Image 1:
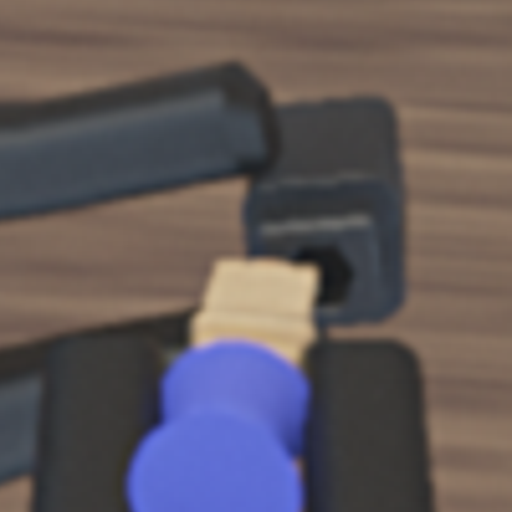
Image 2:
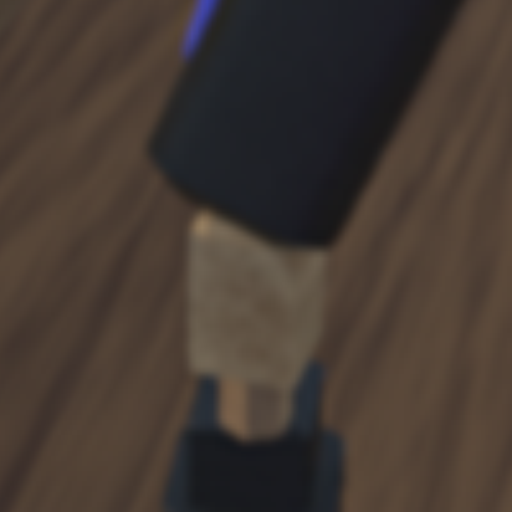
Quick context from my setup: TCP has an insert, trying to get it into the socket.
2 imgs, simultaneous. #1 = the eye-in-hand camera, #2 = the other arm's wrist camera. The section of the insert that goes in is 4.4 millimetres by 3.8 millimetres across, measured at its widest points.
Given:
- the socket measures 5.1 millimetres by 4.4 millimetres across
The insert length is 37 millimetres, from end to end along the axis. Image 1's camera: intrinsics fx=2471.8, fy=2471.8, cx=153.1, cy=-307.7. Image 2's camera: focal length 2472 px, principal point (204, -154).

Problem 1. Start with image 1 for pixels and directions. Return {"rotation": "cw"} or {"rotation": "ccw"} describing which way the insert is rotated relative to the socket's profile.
{"rotation": "cw"}
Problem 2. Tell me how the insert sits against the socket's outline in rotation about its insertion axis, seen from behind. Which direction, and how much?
Clockwise, 10 degrees
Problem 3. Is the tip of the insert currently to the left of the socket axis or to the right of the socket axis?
left
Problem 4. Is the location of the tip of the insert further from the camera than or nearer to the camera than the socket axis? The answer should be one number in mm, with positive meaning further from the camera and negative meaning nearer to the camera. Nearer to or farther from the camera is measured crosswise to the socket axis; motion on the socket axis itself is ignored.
1.3
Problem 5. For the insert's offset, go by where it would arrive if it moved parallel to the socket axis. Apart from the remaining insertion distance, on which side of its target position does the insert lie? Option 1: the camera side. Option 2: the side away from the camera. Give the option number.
2
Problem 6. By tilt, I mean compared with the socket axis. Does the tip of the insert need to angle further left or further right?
Further left
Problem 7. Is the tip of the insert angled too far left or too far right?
Too far right
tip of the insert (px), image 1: (270, 287)
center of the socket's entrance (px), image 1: (320, 276)
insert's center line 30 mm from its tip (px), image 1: (227, 445)
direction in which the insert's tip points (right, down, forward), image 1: [0.13, -0.07, 0.99]
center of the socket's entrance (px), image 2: (256, 389)
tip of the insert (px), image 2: (255, 420)
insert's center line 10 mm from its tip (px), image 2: (258, 277)
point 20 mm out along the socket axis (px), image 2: (261, 97)
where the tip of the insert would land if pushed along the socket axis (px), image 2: (255, 423)
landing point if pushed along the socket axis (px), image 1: (270, 286)
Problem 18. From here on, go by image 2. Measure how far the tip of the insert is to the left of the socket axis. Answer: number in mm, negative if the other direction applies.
0.0
